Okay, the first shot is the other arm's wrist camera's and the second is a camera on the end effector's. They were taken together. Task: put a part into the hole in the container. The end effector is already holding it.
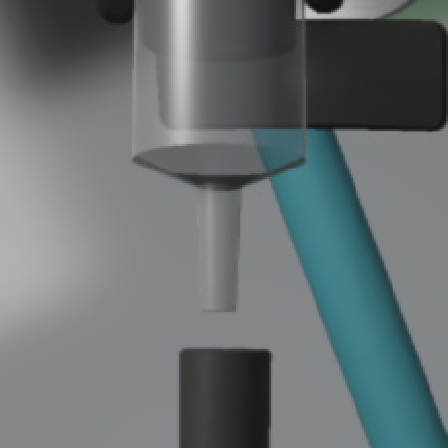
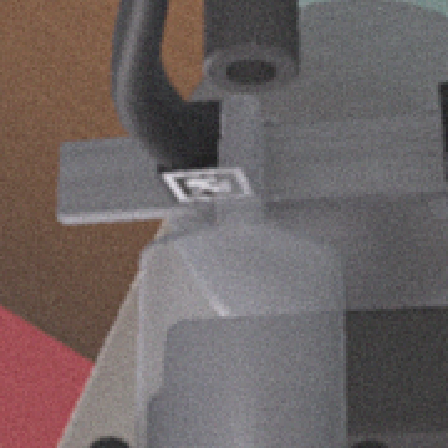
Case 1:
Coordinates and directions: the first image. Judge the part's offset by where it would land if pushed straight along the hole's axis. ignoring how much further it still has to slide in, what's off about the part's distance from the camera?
it's too far
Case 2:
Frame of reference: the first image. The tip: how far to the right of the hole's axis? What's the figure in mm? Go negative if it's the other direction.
-1
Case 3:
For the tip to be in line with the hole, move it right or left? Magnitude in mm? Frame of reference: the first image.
1 mm right
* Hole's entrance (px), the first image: (225, 347)
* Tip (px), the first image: (218, 311)
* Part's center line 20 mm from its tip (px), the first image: (219, 131)
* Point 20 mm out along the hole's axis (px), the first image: (226, 165)
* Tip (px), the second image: (241, 103)
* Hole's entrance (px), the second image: (251, 72)
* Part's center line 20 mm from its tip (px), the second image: (241, 295)
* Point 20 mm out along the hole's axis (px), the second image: (251, 257)
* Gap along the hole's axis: 4 mm
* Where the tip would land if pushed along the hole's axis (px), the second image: (241, 68)
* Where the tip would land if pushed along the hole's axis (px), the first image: (217, 347)
